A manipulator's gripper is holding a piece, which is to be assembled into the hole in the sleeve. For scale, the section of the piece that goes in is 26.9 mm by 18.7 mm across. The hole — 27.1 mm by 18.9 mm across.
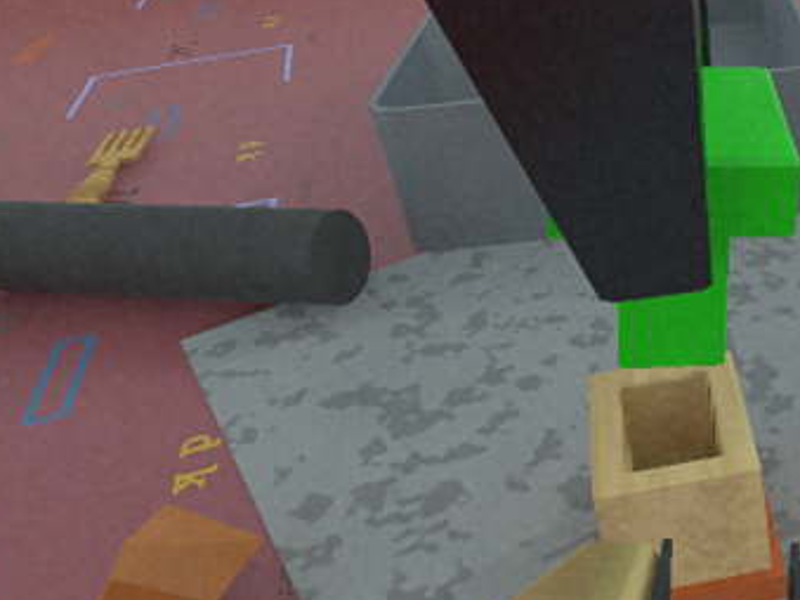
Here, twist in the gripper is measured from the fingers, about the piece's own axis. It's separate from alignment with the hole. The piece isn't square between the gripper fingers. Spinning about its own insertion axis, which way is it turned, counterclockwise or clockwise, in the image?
counterclockwise
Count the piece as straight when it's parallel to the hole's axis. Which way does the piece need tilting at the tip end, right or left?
Right
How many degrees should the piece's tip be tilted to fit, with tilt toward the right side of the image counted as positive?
7°
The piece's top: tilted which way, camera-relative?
Toward the camera.
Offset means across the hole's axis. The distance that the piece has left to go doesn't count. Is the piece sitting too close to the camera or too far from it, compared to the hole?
Too close
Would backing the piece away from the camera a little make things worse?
No
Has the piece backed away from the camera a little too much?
No
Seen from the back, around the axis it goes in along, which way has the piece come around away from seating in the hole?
Clockwise
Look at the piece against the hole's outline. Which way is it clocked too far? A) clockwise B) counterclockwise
A
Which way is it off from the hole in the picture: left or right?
Right
